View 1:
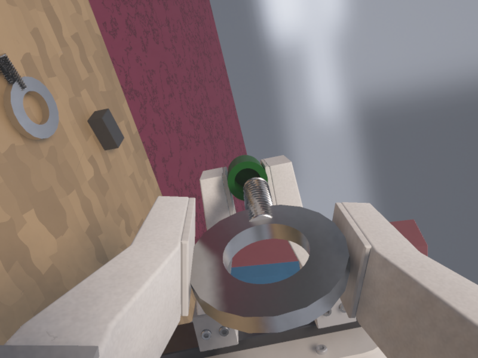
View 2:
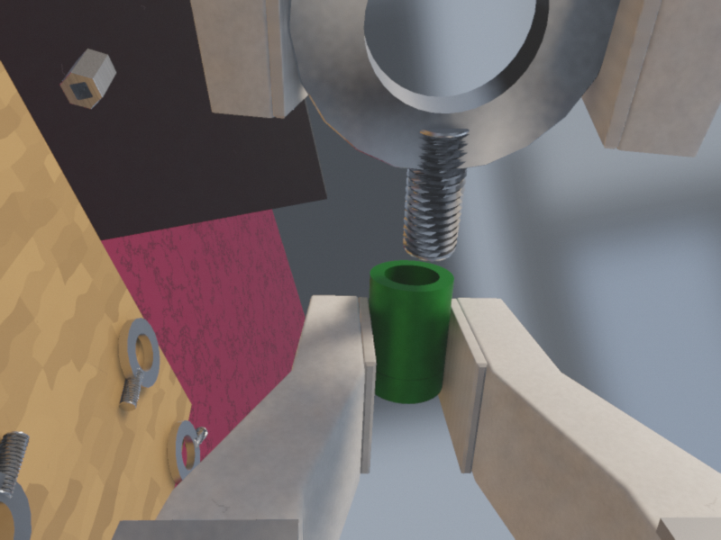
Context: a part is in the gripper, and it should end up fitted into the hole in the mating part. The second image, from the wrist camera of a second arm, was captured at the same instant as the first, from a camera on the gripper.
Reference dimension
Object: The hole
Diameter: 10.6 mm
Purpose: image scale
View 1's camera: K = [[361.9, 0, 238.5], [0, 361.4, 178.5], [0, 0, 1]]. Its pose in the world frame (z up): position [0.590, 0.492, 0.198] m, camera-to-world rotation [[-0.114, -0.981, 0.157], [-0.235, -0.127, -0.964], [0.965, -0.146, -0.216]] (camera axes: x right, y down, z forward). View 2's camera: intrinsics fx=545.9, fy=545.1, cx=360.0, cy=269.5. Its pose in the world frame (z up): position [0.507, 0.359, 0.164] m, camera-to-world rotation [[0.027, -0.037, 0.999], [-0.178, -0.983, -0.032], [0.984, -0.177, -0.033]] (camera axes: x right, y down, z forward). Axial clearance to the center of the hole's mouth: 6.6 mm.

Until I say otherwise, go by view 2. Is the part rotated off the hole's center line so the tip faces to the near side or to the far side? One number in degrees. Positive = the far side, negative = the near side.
19.4
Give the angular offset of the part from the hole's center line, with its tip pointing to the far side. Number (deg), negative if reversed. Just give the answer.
19.4
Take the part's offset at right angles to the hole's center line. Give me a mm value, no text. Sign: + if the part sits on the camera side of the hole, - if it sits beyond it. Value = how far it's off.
1.4
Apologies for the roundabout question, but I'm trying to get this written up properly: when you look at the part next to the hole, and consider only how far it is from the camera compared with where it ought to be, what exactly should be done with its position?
Move it farther from the camera
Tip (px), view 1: (256, 188)
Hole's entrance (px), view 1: (247, 181)
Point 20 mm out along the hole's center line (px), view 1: (250, 191)
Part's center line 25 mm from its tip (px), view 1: (262, 228)
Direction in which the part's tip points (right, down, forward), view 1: [-0.04, -0.49, 0.87]
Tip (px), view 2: (429, 245)
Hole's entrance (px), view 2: (411, 274)
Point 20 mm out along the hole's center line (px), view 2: (419, 170)
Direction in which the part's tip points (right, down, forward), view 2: [0.00, 0.76, 0.65]
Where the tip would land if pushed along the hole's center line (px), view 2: (426, 278)
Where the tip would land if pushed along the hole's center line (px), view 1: (254, 184)
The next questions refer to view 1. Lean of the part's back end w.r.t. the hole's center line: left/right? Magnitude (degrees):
0.7° right
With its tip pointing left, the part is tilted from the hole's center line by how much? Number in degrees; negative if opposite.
0.7
